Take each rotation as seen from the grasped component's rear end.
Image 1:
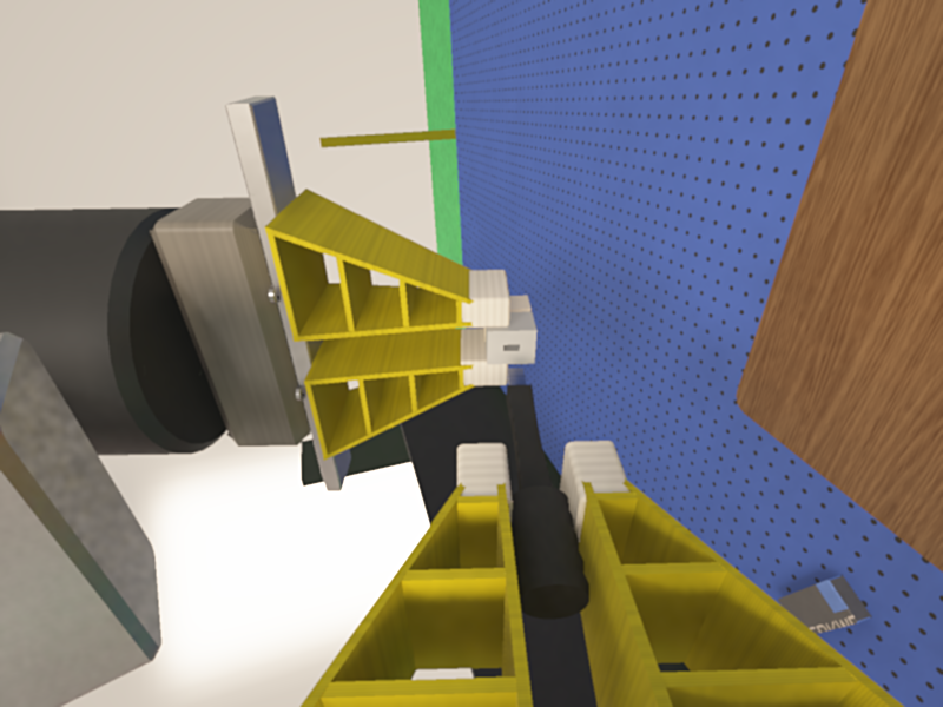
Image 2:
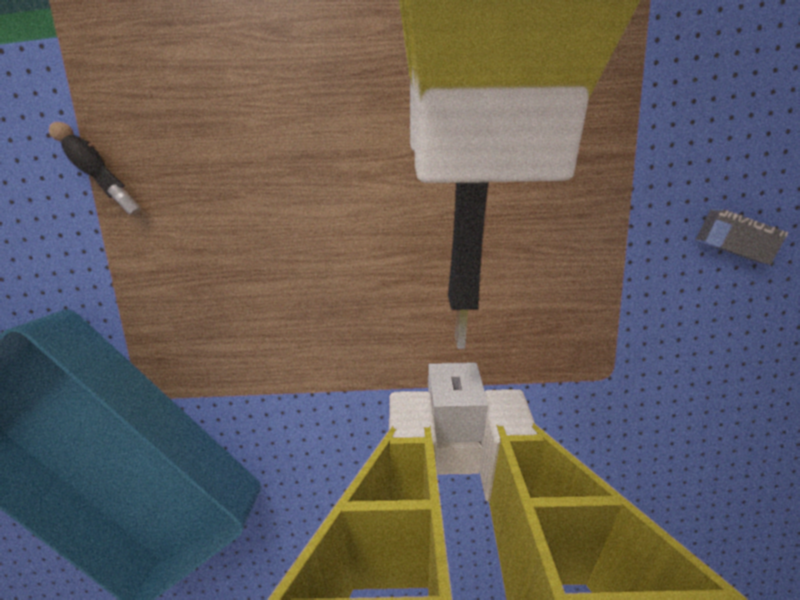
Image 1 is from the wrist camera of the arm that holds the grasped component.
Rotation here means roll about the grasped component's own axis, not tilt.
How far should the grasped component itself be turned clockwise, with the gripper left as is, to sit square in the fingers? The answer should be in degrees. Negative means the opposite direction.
0
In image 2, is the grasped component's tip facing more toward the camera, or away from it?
away
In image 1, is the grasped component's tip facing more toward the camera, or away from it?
away
